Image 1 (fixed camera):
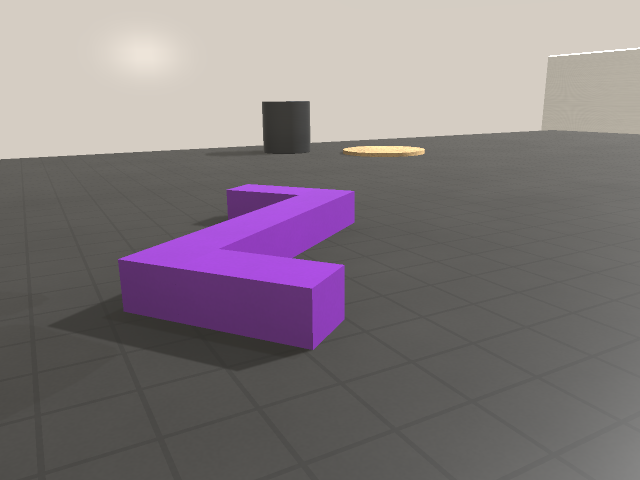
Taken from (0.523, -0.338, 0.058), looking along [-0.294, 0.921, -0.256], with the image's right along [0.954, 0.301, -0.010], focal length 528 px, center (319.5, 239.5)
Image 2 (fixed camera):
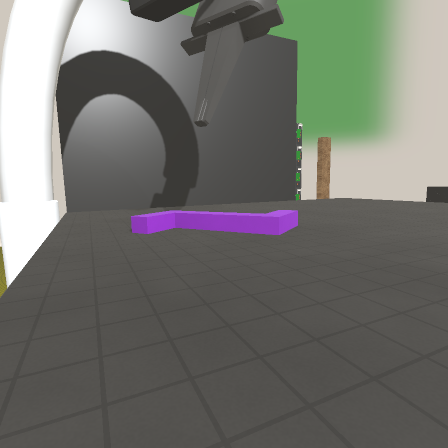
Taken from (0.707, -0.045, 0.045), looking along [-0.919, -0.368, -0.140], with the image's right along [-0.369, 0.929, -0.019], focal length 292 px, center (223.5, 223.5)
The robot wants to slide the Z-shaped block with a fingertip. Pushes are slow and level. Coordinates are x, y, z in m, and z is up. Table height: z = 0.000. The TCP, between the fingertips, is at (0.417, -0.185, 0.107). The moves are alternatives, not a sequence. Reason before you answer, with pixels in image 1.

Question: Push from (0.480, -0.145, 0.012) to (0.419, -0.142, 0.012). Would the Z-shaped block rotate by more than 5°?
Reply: Center of mass: (268, 235)
Path: (365, 225) to (225, 215)
Looking along the push, its line passes 0.013 m right of the center of mass.
Pushing on the right turns it counterclockwise.
Answer: Yes

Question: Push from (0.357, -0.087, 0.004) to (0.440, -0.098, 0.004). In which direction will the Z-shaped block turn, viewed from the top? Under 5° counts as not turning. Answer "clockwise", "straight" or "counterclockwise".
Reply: Center of mass: (268, 235)
Path: (171, 201) to (307, 213)
Looking along the push, its line passes 0.057 m left of the center of mass.
Pushing on the left turns it clockwise.
Answer: clockwise
